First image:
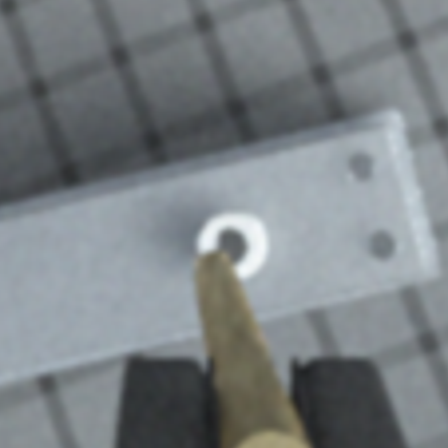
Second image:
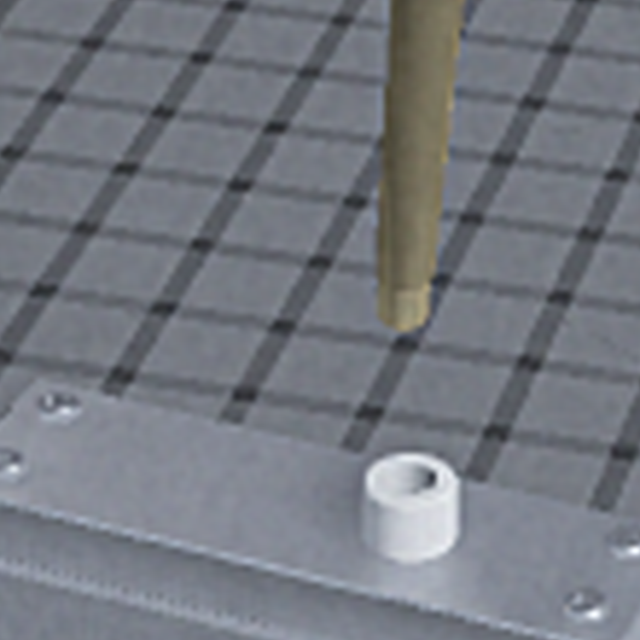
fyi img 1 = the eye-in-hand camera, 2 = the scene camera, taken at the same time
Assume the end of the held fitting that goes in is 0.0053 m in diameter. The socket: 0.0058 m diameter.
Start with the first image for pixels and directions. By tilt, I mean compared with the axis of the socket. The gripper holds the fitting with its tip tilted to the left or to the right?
The tip is tilted to the left.
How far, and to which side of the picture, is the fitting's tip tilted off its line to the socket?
10° to the left
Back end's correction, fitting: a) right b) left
b
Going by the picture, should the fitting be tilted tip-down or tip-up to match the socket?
tip-down
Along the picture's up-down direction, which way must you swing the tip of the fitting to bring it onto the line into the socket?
Downward
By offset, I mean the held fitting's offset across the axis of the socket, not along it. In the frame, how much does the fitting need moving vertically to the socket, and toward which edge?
1.3 mm, toward the top edge
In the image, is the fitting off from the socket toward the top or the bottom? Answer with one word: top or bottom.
bottom
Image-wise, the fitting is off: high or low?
Low
